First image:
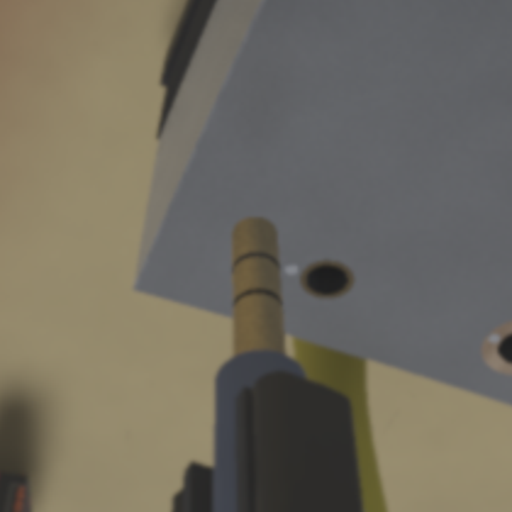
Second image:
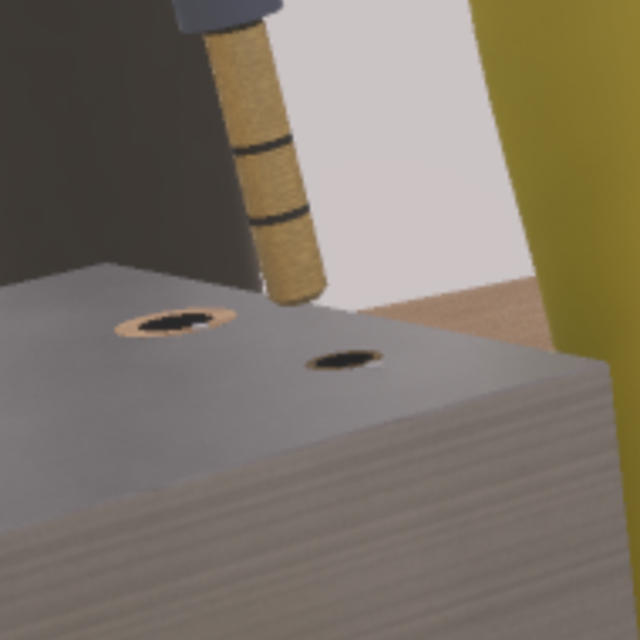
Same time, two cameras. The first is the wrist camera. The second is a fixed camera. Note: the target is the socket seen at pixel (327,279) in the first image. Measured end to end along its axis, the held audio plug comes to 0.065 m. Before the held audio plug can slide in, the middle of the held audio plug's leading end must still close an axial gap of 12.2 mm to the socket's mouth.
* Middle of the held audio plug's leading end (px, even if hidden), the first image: (254, 231)
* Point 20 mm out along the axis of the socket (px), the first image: (328, 373)
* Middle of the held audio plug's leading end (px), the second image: (300, 300)
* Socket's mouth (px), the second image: (344, 360)
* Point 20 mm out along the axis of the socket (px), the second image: (321, 185)
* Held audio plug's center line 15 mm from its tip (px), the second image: (266, 161)
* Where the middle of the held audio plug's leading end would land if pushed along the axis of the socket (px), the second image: (314, 413)
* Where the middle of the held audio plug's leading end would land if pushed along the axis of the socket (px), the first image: (257, 177)
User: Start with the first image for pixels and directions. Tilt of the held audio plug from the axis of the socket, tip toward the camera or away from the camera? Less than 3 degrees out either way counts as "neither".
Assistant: Away
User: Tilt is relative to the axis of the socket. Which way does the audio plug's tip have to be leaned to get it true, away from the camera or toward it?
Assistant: Toward
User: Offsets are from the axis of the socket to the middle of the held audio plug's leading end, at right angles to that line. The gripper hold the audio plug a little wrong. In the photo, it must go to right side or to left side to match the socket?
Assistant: Right side
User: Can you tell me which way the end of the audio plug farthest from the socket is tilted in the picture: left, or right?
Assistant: Right
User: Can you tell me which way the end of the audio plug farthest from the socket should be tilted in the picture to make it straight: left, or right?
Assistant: Left
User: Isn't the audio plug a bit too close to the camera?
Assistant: Yes
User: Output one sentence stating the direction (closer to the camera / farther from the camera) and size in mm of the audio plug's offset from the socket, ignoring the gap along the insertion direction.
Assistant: The audio plug is 21.2 mm closer to the camera.
